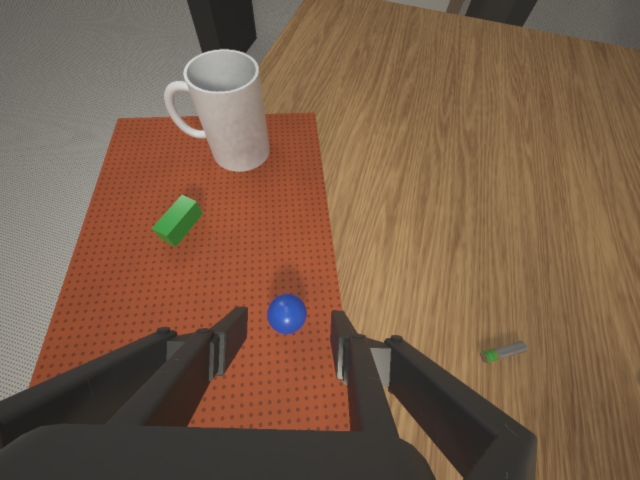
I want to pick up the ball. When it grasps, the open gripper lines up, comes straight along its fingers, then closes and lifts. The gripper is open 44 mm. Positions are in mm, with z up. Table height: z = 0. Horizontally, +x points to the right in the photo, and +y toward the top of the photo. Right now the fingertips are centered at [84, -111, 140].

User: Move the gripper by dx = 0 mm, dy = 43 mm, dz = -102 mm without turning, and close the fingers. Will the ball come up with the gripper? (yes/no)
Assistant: no
